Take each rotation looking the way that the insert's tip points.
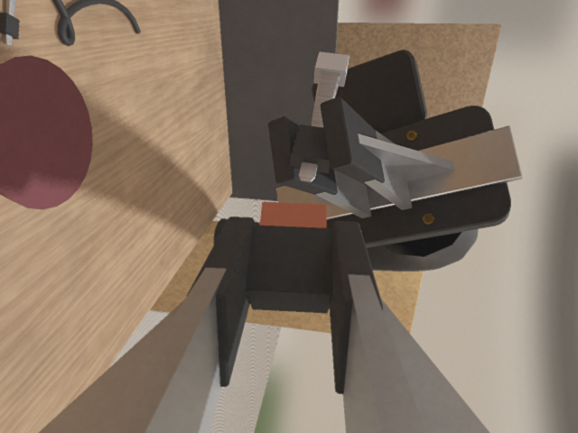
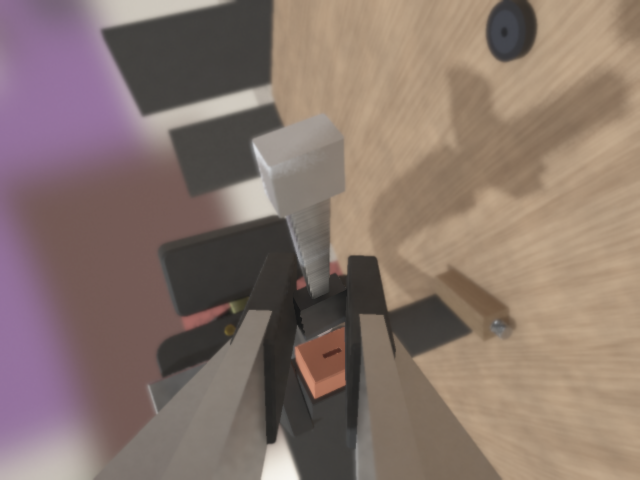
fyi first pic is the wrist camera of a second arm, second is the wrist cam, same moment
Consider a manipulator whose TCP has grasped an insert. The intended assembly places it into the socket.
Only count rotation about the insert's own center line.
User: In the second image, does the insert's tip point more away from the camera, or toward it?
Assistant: away
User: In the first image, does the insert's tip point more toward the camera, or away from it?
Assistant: toward
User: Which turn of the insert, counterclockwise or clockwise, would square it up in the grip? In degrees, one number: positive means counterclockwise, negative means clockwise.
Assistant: -29
